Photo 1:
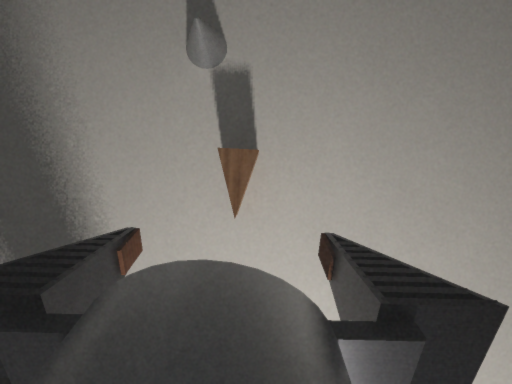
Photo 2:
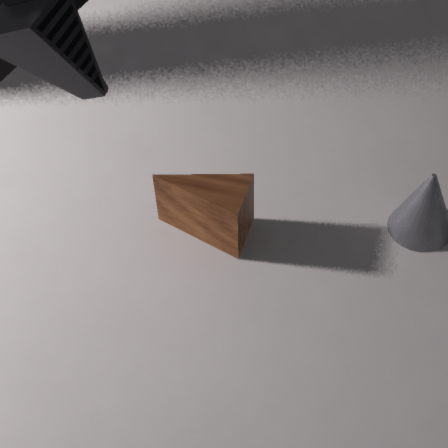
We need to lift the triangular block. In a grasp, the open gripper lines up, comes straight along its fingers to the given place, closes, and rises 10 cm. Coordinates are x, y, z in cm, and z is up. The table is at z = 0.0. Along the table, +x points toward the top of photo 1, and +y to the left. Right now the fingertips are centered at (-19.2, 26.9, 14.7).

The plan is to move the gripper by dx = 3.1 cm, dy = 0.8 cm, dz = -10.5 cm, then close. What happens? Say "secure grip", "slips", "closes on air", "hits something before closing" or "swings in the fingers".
slips

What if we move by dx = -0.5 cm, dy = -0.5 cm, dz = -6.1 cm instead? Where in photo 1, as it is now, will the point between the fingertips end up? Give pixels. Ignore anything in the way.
(245, 230)

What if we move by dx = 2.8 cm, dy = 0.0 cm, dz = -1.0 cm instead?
(232, 184)
